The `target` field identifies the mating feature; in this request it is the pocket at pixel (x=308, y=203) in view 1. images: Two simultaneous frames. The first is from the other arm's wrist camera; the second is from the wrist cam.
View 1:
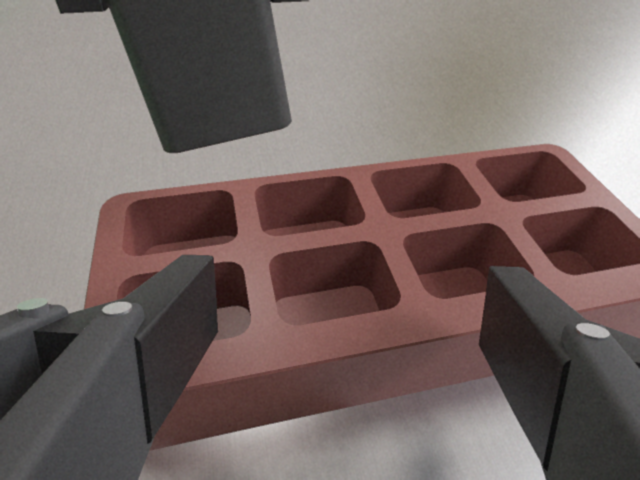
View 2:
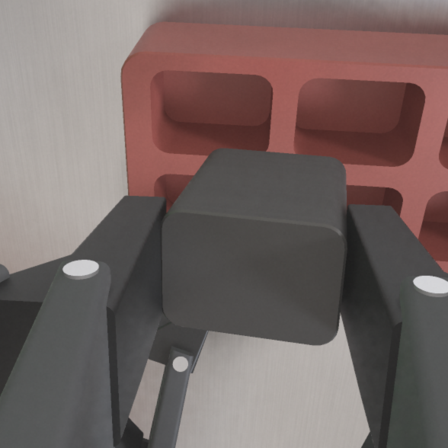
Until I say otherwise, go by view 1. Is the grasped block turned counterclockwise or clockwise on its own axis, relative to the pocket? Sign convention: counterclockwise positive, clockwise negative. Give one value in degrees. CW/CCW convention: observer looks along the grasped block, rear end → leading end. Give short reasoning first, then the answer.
Across its leading end, its midline runs from (166, 137) to (284, 111)
Matched to the pocket, that would run from (166, 137) to (285, 111)
So it's rolled about 2° counterclockwise
Final answer: 2
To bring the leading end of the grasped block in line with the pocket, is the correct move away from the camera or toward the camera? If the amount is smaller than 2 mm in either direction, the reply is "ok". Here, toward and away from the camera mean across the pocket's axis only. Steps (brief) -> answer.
View 1: leading end at (226, 124), pocket at (308, 203)
View 2: leading end at (273, 200), pocket at (357, 124)
Let g be the gap along the axis, d the offset away from view 1's camera, and s the offset to the right in view 1
s ≈ -23.4 mm
In view 1 it looks 20.9 mm out along the axis: 0.75 g + 0.66 d + 0.07 s = 20.9
In view 2 it looks 11.7 mm out along the axis: 0.44 g - 0.78 d + 0.44 s = 11.7
Solving: g = 36.7 mm, d = -7.5 mm
Final answer: Away
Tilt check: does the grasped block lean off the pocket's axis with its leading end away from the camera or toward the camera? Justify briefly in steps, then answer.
If it were straight, the grasped block would be seen about 59° from end-on
It's seen about 69° from end-on
Its rear end leans 69 - 59 = 10° away from the camera, so its leading end points toward the camera
Final answer: Toward
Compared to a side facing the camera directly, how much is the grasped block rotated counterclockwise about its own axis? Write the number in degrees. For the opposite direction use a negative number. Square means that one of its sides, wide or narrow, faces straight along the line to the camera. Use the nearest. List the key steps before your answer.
Across its leading end, its midline runs from (166, 137) to (284, 111)
Square to the camera, that would run from (166, 138) to (284, 110)
So it's rolled about 1° clockwise
Final answer: -1
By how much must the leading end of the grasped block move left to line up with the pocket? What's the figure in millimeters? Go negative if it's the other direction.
-23.4
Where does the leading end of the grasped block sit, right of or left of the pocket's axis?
Left
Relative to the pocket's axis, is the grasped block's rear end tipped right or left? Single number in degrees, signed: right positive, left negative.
-8
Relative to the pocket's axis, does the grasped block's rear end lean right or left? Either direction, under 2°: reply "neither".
Left
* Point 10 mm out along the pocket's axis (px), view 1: (309, 180)
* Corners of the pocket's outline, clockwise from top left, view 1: (252, 185), (348, 174), (369, 223), (263, 238)
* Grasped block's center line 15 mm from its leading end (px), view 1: (210, 67)
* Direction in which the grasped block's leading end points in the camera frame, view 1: [0.13, 0.79, 0.60]
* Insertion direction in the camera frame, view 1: [-0.03, 0.69, 0.72]
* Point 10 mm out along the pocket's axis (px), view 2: (361, 139)
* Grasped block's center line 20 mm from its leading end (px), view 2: (262, 234)
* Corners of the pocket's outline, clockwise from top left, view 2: (300, 77), (429, 83), (410, 167), (291, 160)
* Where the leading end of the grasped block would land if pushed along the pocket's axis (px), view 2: (273, 133)
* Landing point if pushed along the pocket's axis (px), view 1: (240, 222)
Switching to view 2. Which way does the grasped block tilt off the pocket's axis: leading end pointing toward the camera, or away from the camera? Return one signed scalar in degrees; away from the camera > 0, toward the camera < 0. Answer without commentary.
12
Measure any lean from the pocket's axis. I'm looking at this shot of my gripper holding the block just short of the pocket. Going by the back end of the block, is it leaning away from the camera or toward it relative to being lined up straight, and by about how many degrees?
Toward the camera, 12°
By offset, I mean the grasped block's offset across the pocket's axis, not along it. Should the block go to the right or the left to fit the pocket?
It should go to the right.
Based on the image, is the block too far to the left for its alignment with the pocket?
Yes
